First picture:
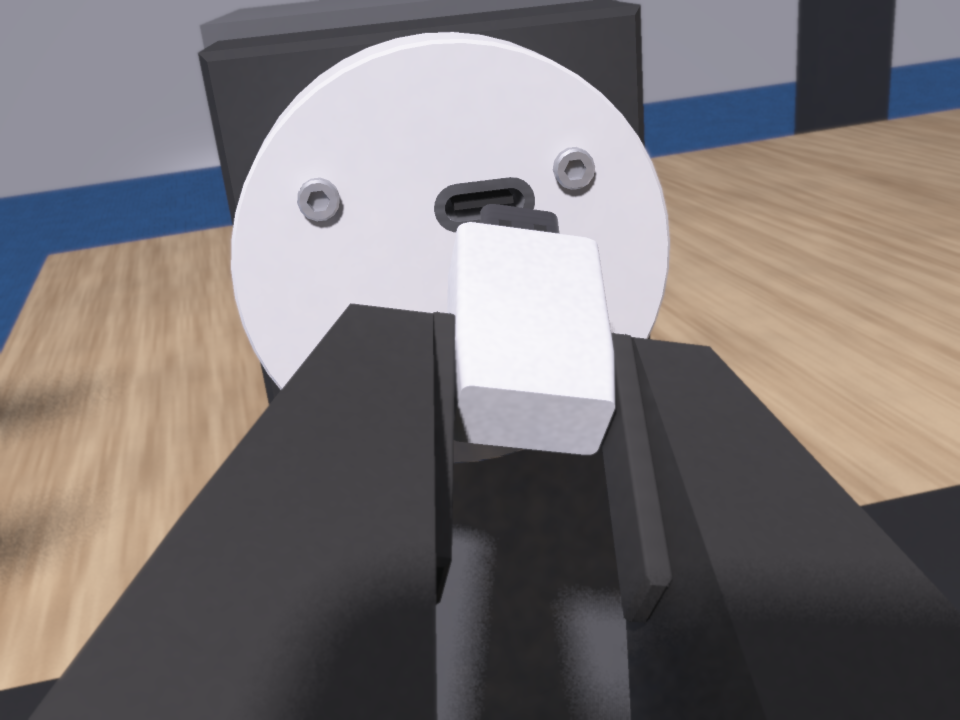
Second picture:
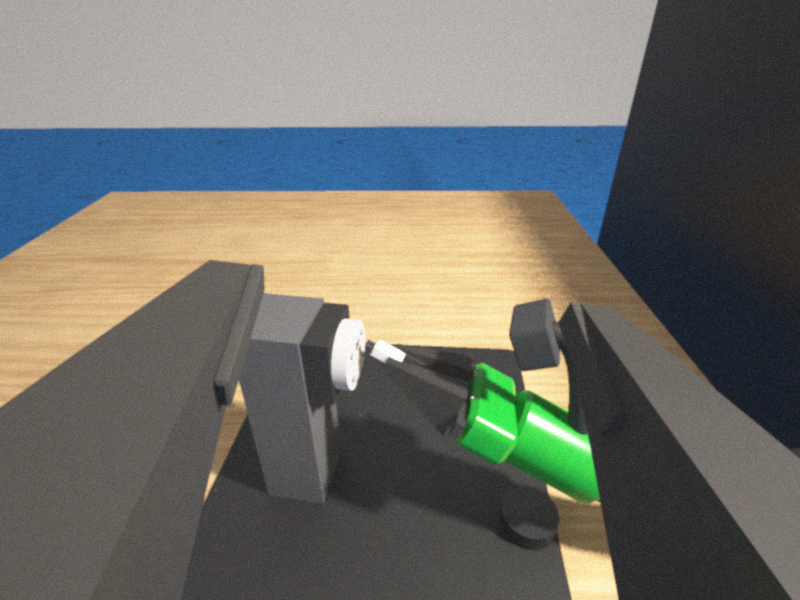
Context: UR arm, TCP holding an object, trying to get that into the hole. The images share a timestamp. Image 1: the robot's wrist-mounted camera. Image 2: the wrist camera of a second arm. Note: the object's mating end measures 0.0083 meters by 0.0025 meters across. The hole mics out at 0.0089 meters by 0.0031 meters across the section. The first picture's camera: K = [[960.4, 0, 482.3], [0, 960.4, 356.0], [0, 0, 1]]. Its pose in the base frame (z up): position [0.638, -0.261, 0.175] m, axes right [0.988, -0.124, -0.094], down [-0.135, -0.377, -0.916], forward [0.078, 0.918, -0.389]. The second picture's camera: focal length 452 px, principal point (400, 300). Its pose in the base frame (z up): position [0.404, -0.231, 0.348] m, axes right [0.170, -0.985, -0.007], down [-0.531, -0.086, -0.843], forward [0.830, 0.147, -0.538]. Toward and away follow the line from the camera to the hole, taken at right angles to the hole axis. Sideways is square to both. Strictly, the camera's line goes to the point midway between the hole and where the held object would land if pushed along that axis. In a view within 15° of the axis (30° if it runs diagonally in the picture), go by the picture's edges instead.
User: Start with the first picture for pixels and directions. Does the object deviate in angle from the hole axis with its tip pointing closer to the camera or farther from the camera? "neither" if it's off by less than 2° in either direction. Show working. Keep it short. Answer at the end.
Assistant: Tip at (519, 215)
20 mm back along its center line: (527, 350)
If it were straight, that would be at (556, 271)
The difference has a component of 59.6 px farther from the camera
At about 10.45 px/mm, that's 59.6 / 10.45 = 5.7 mm
Its back end leans asin(5.7 / 20) = 17° that way, so its tip points closer to the camera
So: Closer
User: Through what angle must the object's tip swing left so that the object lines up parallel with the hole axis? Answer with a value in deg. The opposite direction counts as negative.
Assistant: +17
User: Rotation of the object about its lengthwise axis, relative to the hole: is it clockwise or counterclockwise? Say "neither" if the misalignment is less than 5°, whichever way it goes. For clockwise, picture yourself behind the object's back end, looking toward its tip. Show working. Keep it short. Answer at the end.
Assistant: Across its tip, its midline runs from (480, 210) to (557, 220)
Matched to the hole, that would run from (480, 218) to (558, 213)
So it's rolled about 14° clockwise
So: Clockwise
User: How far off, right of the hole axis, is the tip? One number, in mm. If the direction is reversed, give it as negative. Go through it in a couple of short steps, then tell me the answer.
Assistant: Tip at (519, 215), hole at (484, 205)
Gap along the axis ≈ 5.8 mm
Pushed straight in, it lands at (510, 203)
Its miss has a component of 23.3 px right
Scale that way ≈ 9.07 px/mm
Offset = 23.3 / 9.07 = 2.6 mm
So: +2.6
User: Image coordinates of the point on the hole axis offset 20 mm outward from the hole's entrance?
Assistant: (512, 255)
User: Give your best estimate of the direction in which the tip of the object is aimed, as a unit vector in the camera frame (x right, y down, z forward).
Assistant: [-0.01, -0.71, 0.70]
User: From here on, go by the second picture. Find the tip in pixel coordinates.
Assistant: (366, 342)
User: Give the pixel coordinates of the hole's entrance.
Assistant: (357, 343)
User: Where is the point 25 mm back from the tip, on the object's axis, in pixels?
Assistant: (397, 359)
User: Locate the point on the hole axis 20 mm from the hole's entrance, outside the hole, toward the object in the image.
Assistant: (385, 346)
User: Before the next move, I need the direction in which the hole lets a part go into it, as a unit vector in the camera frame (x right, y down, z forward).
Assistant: [-0.99, -0.09, 0.15]
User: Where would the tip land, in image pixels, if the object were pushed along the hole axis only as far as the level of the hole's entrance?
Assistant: (358, 341)
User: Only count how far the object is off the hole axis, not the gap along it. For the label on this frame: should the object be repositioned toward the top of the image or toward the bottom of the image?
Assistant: Bottom
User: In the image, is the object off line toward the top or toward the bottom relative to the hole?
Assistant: Toward the top
